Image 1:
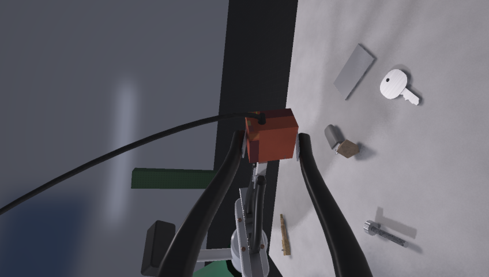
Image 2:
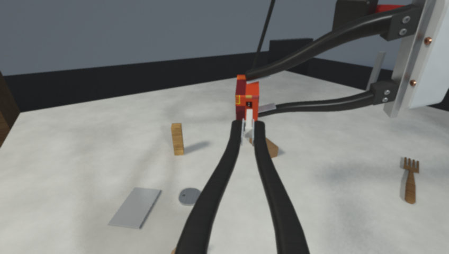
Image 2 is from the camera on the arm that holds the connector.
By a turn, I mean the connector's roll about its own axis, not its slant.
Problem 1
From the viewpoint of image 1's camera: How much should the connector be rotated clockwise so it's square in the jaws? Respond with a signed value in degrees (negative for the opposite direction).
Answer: 0
